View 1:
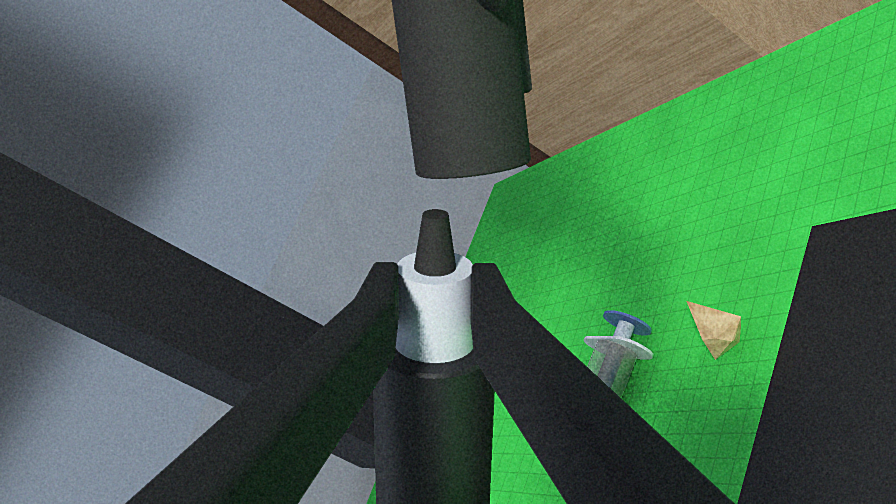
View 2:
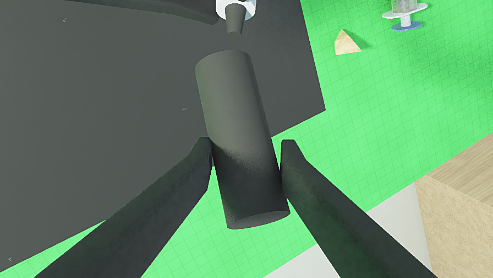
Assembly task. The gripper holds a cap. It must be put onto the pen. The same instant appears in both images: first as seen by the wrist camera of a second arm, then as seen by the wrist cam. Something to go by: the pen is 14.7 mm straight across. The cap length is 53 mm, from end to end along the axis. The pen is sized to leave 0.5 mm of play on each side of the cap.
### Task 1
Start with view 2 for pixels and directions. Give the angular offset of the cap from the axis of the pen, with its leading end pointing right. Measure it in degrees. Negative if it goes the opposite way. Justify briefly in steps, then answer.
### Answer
Leading end at (223, 65)
50 mm back along its center line: (256, 211)
If it were straight, that would be at (215, 214)
The difference has a component of 41.3 px right
At about 3.39 px/mm, that's 41.3 / 3.39 = 12.2 mm
Its tail end leans asin(12.2 / 50) = 14° that way, so its leading end points left
Answer: -14
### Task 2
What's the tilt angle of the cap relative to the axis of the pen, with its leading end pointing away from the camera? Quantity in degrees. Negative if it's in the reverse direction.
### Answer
0
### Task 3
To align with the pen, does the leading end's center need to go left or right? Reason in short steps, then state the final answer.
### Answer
Leading end at (223, 65), pen at (234, 35)
Gap along the axis ≈ 8.3 mm
Pushed straight on, it lands at (224, 43)
Its miss has a component of 10.0 px left
Scale that way ≈ 3.01 px/mm
Offset = 10.0 / 3.01 = 3.3 mm
Answer: Right
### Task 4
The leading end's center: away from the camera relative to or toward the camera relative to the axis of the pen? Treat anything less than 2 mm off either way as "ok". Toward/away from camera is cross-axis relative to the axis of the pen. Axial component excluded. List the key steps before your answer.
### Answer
View 2: leading end at (223, 65), pen at (234, 35)
View 1: leading end at (473, 167), pen at (435, 214)
Let g be the gap along the axis, d the offset away from view 2's camera, and s the offset to the right in view 2
s ≈ -3.3 mm
In view 2 it looks 9.8 mm out along the axis: 0.84 g + 0.55 d + 0.01 s = 9.8
In view 1 it looks 6.2 mm across the axis (right is positive): 0.81 d - 0.58 s = 6.2
Solving: g = 8.2 mm, d = 5.3 mm
Answer: Away
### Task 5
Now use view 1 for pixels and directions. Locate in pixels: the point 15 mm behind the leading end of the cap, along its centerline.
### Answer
(462, 75)
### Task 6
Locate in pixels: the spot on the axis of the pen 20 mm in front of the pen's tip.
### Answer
(436, 98)
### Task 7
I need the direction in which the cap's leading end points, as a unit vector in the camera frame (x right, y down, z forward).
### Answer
[0.13, 0.96, 0.24]
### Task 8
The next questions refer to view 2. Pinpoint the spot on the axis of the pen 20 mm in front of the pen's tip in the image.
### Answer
(232, 90)
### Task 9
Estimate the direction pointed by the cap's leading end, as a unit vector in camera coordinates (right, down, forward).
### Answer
[-0.22, -0.92, 0.34]
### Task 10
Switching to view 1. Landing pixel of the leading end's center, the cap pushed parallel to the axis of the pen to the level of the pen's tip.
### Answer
(472, 213)
